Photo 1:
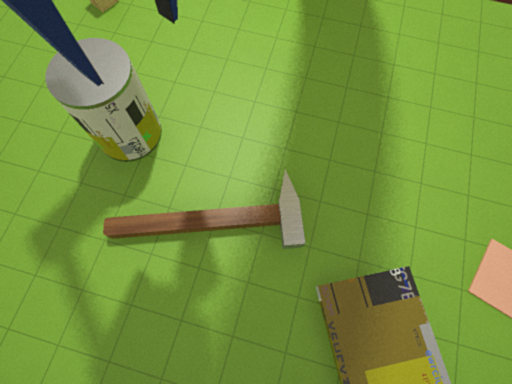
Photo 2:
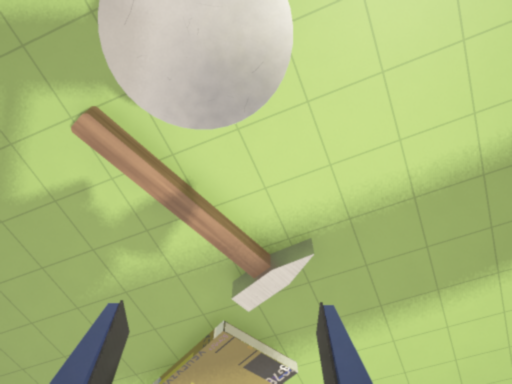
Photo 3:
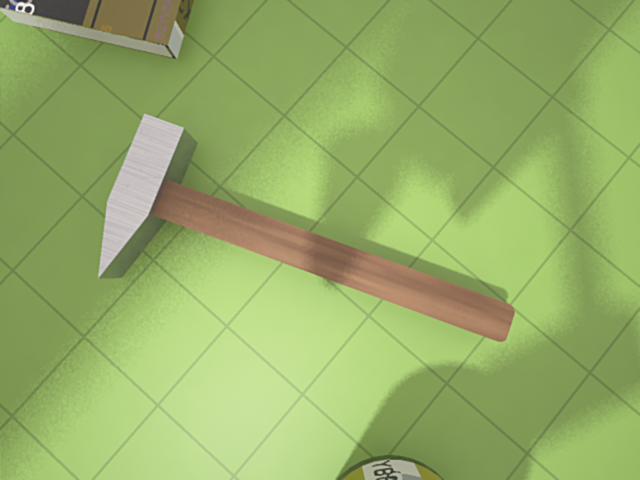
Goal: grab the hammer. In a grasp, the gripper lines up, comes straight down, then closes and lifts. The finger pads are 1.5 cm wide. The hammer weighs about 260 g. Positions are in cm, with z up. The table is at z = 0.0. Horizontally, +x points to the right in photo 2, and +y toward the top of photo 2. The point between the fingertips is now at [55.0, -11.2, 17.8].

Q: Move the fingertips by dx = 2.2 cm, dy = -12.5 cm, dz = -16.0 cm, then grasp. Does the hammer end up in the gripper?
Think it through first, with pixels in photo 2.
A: Open fingertips: [230, 274] and [306, 275]
Their height above the table: 1.8 cm
Way in: clear.
The fingers overlap it by 0.3 cm from their tips.
Width at the pads: 3.7 cm
Once gripped, the pads press on it about 5° from head-on.
Weight: about 260 g
Center of mass: [258, 268], 1.6 cm horizontally from the middle of where it's gripped
The pads can hold that.
Answer: Yes
